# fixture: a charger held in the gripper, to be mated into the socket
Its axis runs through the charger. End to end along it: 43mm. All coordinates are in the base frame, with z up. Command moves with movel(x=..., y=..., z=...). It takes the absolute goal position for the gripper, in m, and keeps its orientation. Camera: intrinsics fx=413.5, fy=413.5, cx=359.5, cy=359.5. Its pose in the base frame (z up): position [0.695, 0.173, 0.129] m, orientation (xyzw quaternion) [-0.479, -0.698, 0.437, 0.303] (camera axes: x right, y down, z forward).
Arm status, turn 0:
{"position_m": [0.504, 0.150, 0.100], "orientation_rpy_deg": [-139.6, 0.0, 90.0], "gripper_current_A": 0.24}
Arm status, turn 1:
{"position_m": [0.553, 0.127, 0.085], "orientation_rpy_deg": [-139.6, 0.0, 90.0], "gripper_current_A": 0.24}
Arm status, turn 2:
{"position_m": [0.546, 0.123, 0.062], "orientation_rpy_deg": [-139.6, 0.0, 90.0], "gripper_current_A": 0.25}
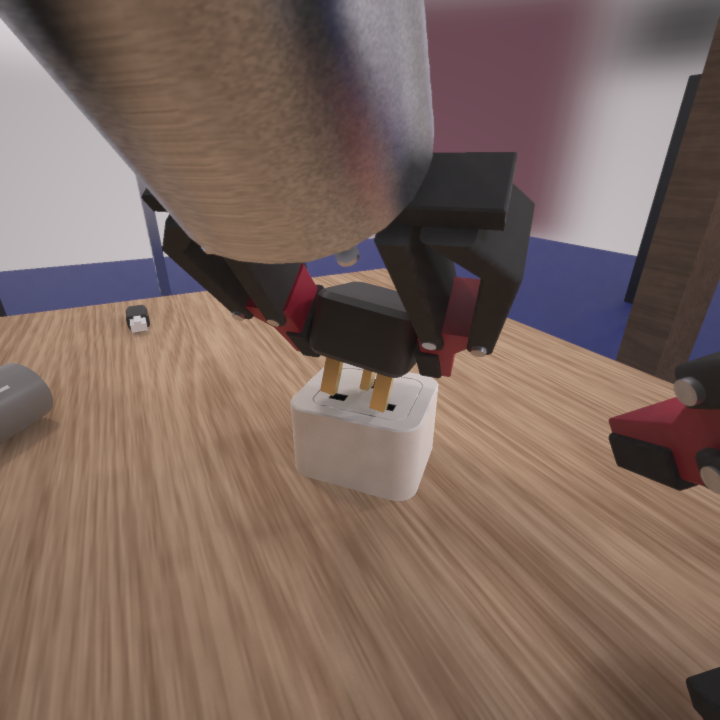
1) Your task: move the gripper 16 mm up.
movel(x=0.546, y=0.123, z=0.078)
